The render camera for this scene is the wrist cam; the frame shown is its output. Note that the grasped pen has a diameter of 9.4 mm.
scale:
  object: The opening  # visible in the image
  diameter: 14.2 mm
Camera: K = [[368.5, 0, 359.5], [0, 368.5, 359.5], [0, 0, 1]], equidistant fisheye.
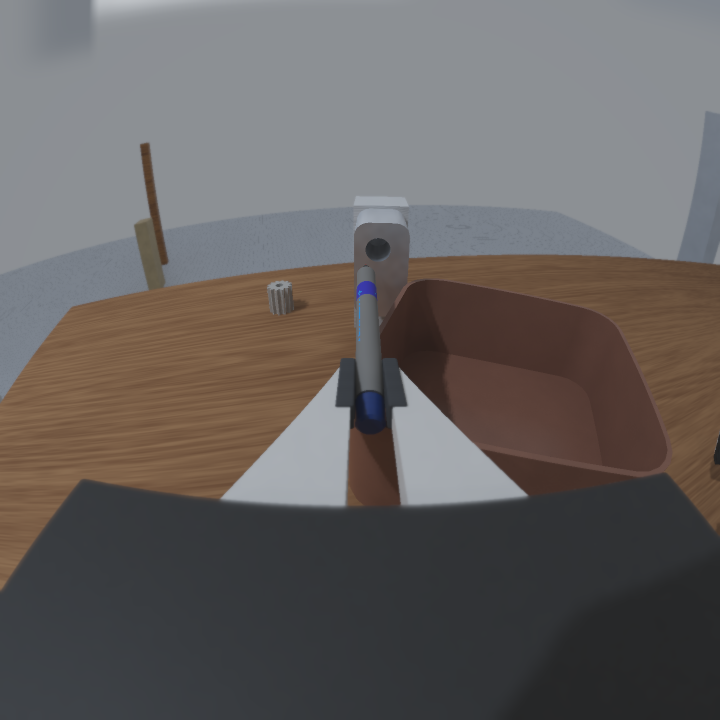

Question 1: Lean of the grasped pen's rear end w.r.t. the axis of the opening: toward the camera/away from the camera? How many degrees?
away, 5 degrees
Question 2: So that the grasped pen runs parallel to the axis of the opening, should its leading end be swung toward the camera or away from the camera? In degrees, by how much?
away, 5 degrees
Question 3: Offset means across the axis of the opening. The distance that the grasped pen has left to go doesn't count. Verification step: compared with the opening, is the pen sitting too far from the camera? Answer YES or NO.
YES
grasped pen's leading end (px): (365, 265)
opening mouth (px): (378, 250)
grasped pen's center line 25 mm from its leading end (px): (366, 287)
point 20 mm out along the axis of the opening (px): (378, 262)
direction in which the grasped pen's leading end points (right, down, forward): [0.00, -0.64, 0.77]
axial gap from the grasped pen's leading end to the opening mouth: 13 mm
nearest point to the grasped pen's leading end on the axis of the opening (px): (378, 257)
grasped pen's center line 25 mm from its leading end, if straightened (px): (364, 283)
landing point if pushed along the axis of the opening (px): (366, 256)
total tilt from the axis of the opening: 5 degrees
